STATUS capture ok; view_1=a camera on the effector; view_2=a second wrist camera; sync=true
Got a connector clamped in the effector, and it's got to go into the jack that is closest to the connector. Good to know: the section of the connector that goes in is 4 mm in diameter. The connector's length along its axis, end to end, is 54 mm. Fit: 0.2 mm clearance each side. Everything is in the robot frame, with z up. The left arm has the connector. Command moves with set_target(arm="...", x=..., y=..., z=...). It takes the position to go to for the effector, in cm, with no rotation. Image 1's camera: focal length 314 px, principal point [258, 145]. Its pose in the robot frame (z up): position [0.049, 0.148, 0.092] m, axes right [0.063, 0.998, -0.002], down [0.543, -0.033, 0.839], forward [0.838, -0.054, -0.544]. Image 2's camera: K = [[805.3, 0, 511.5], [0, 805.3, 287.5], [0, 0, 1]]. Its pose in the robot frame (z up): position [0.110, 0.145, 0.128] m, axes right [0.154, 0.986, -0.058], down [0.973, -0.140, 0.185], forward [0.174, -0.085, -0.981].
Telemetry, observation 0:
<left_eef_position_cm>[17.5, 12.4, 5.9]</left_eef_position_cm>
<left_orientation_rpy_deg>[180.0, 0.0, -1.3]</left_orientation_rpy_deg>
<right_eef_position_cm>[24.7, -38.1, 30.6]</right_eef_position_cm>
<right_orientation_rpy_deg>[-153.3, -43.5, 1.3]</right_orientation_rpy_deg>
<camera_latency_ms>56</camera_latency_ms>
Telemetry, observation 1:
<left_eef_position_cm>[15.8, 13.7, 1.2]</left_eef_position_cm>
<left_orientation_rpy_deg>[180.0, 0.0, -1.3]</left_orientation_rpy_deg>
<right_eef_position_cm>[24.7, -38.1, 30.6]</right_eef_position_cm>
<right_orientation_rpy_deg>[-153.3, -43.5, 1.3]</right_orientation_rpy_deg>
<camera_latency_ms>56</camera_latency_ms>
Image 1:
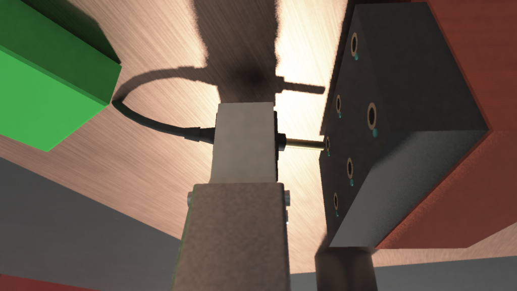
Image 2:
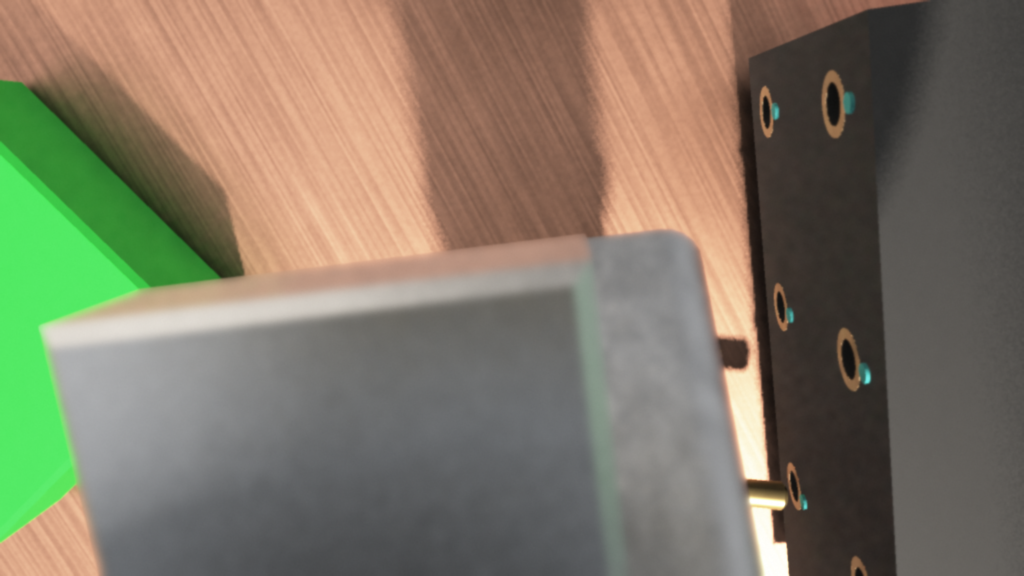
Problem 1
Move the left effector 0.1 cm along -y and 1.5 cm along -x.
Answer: set_target(arm="left", x=14.3, y=13.6, z=1.2)

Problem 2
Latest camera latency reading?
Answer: 56 ms

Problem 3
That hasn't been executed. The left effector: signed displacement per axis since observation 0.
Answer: [-1.7, 1.3, -4.7]

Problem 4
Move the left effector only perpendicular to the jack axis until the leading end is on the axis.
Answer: set_target(arm="left", x=15.7, y=13.7, z=1.2)
